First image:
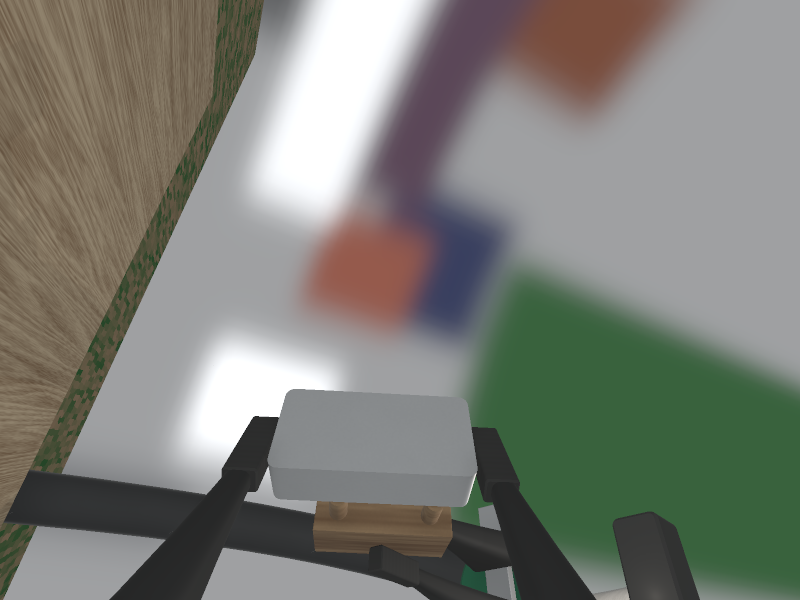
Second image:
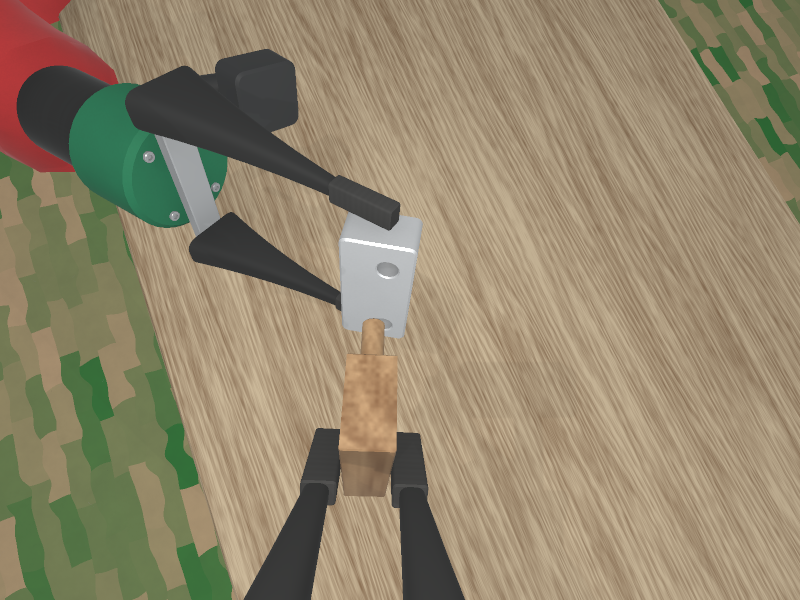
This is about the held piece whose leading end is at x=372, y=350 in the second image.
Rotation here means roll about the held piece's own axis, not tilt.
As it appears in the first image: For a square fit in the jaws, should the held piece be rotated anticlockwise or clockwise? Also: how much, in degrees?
0 degrees
